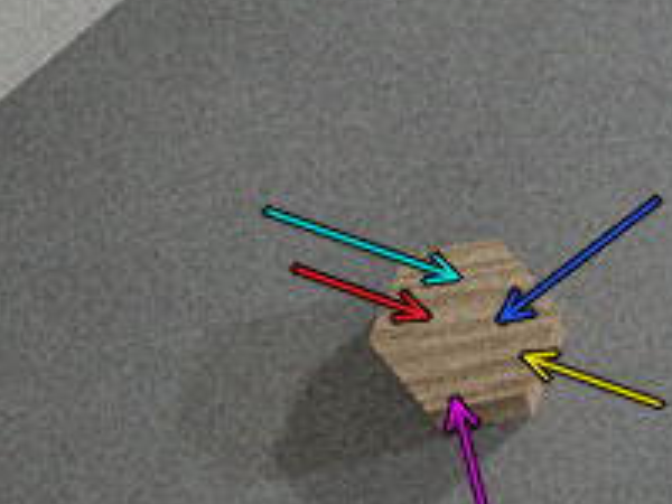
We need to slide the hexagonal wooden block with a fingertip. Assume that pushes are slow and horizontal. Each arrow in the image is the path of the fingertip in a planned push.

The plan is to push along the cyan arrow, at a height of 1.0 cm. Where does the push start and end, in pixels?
From [267, 211] to [456, 277]

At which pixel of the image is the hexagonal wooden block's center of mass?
[470, 336]

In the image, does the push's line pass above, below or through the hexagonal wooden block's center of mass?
Above it

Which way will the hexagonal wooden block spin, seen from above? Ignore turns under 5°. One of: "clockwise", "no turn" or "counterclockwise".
clockwise
